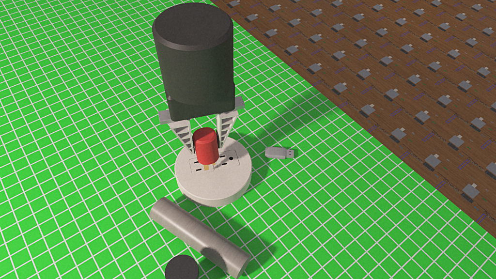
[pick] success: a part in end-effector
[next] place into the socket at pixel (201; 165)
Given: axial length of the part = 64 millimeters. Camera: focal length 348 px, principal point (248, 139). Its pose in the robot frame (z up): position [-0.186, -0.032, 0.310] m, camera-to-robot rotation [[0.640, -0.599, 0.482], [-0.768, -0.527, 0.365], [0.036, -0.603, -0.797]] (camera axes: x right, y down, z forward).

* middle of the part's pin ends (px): (209, 165)
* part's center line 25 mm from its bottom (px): (207, 153)
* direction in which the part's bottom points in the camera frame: [0.02, 0.63, 0.77]
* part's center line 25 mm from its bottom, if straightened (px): (208, 154)
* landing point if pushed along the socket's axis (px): (209, 168)
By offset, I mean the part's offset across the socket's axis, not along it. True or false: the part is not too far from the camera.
True
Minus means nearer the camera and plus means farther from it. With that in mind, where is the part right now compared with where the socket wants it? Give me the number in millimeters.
-7.1 mm
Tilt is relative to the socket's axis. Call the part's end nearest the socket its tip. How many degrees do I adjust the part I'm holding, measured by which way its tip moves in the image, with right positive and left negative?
-2.6°
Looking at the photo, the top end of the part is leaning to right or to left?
left
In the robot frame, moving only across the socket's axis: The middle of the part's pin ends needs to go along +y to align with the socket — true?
yes
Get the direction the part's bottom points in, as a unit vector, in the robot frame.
[0.01, -0.06, -1.00]
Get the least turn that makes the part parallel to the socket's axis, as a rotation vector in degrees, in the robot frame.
[4, 0, 0]
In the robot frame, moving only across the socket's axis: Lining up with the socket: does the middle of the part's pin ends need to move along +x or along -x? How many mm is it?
3.4 mm -x
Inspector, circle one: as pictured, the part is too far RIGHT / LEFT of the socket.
Right
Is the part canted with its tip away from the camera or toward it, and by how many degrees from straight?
Tip toward the camera, 2.5°
